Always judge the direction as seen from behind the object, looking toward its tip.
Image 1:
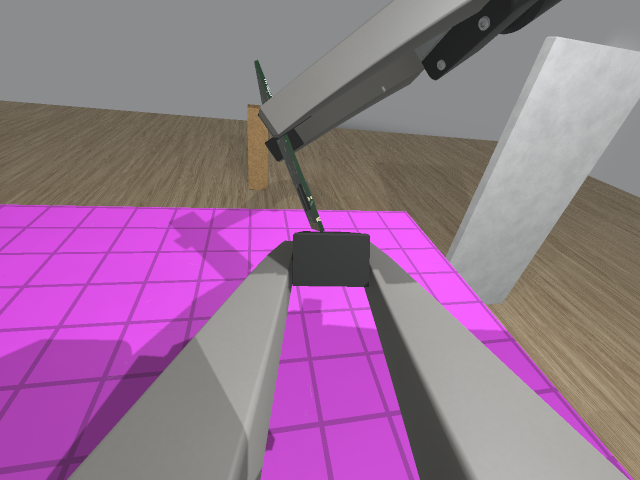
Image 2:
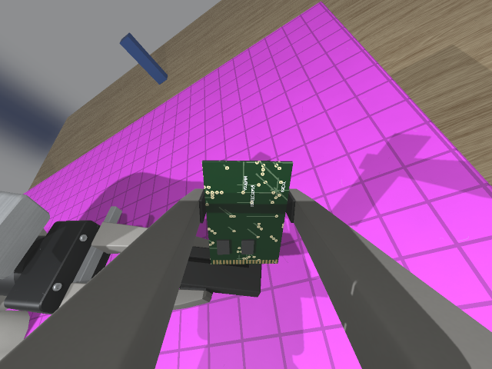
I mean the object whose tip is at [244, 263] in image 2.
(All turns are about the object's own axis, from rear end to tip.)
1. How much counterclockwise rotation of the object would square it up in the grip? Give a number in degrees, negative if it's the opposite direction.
0
